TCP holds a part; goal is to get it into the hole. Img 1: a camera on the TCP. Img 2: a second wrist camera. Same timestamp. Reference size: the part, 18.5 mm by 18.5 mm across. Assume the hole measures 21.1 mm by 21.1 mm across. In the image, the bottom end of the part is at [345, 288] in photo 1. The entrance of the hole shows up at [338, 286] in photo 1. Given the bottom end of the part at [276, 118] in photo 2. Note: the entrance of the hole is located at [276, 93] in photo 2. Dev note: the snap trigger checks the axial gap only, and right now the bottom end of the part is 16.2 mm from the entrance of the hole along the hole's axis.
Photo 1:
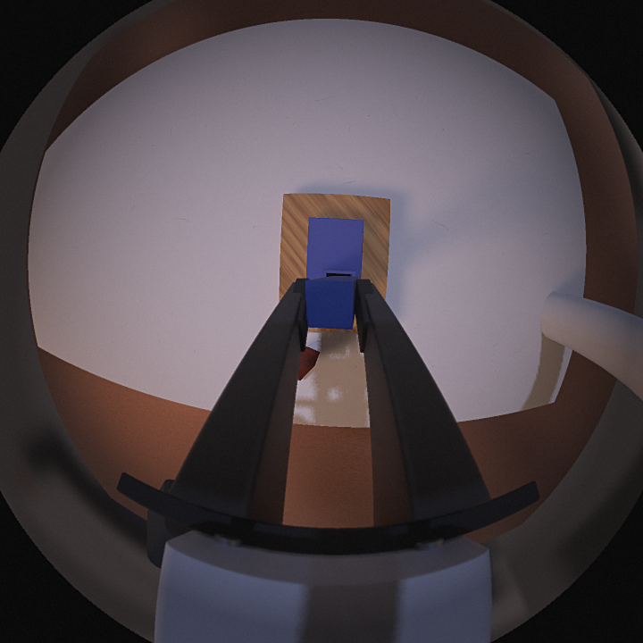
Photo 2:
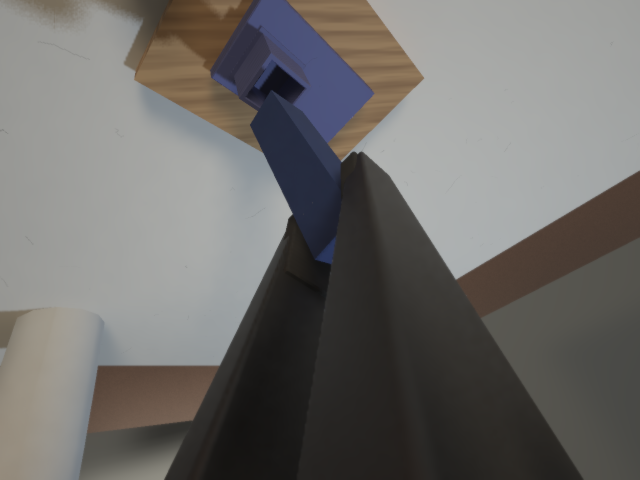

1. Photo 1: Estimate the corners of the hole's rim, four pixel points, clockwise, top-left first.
[326, 273], [352, 274], [350, 299], [325, 298]
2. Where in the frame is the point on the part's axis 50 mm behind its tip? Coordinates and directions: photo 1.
[338, 295]
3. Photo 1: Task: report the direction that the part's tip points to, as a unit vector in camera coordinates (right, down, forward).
[0.18, -0.22, 0.96]
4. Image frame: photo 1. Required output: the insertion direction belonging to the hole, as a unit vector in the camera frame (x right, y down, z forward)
[0.04, -0.23, 0.97]
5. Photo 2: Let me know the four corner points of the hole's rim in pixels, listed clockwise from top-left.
[272, 61], [305, 88], [279, 120], [246, 97]
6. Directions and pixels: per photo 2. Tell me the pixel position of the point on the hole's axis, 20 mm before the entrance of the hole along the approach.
[284, 114]
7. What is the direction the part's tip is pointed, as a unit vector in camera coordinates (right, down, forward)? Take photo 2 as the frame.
[-0.36, -0.68, 0.63]
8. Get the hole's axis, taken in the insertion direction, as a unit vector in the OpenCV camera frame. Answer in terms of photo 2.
[-0.27, -0.77, 0.58]
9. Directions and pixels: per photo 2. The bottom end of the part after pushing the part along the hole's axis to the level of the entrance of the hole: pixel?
[270, 100]
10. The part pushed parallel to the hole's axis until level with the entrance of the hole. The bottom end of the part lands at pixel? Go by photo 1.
[344, 286]
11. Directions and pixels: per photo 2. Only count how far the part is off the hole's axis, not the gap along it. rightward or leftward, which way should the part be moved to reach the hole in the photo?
rightward
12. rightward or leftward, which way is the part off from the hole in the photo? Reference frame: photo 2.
leftward
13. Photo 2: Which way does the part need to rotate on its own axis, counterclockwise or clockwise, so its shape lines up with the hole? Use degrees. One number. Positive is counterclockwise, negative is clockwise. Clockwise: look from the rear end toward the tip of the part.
-2.2
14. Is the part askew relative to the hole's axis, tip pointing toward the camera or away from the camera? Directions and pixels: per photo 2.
Away
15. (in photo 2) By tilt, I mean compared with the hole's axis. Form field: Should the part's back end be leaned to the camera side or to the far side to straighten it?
The back end should be leaned 4.0° to the far side.
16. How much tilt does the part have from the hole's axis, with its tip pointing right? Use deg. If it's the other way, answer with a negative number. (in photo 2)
-6.8
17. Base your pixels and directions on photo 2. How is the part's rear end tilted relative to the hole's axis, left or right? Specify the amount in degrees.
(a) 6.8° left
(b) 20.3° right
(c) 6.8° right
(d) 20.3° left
c
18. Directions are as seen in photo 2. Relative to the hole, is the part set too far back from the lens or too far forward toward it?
Too far back from the lens, 2.7 mm.
